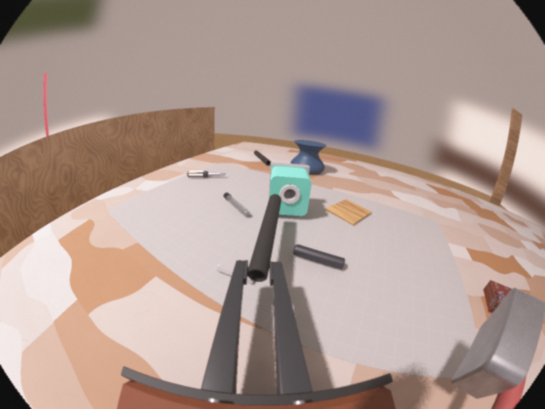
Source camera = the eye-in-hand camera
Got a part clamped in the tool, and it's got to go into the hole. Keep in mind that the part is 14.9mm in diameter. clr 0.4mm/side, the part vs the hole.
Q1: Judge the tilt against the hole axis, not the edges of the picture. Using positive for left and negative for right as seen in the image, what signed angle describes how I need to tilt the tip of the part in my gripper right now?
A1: 5°
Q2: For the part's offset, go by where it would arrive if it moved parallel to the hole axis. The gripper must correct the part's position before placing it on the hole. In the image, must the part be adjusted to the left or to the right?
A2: To the right
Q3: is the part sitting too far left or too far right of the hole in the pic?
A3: too far left
